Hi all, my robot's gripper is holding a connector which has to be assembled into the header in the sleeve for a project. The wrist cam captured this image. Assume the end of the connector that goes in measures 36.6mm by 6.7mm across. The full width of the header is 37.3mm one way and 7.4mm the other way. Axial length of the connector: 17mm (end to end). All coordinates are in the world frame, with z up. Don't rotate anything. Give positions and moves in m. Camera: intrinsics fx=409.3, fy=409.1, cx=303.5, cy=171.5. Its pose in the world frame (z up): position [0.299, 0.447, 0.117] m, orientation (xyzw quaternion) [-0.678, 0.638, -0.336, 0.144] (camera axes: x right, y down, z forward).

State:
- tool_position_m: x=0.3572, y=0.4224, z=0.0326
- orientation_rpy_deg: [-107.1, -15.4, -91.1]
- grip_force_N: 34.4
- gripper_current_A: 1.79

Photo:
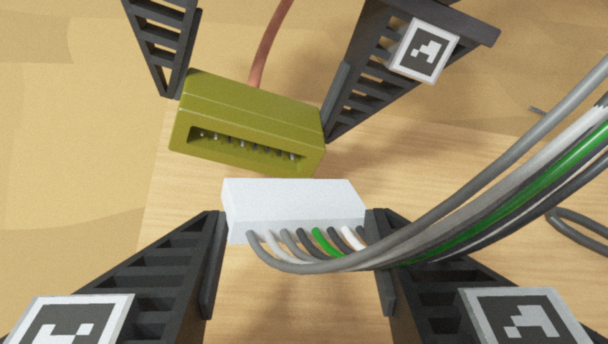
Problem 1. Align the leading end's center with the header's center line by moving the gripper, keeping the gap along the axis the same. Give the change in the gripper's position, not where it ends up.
x=-0.0005, y=0.0107, z=-0.0039
